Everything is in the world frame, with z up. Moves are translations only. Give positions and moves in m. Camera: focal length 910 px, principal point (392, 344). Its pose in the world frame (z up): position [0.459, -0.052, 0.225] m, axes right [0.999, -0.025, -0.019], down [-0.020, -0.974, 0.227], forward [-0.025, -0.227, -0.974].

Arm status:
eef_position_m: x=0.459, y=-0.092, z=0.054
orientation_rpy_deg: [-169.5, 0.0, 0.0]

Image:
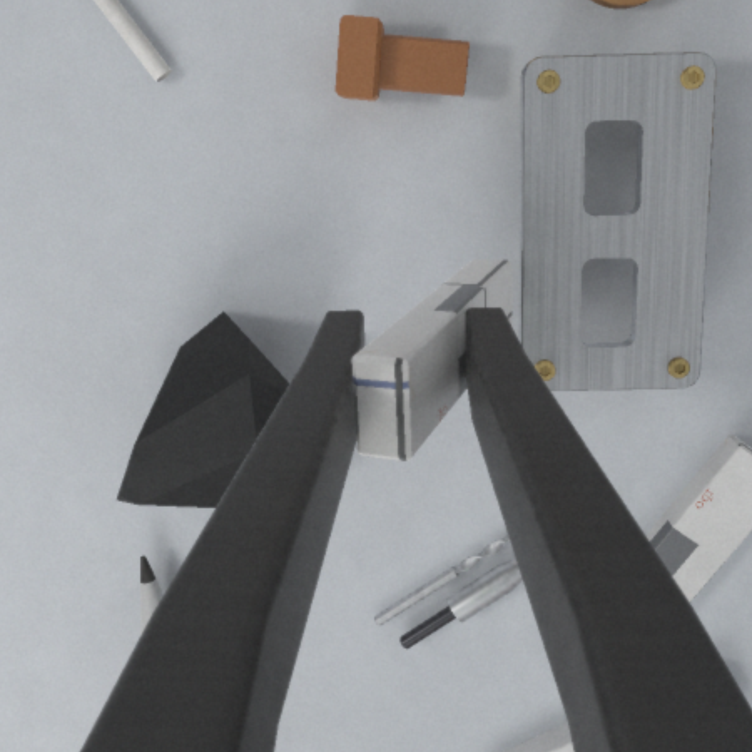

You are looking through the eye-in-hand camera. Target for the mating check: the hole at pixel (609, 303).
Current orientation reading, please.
[-169.5, 0.0, 0.0]
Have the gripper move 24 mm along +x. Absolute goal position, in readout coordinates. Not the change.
x=0.483, y=-0.092, z=0.054
